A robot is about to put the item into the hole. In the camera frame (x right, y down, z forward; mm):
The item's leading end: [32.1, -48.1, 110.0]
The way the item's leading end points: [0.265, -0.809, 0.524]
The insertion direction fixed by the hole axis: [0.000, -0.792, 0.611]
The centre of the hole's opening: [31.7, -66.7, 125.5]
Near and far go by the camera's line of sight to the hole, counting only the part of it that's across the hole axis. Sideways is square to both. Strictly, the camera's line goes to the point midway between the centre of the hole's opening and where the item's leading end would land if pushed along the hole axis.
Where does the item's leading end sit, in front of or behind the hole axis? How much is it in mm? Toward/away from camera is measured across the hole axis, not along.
0.6 mm in front
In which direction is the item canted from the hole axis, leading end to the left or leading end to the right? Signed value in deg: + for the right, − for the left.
16
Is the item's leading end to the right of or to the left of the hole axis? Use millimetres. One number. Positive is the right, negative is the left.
0.8
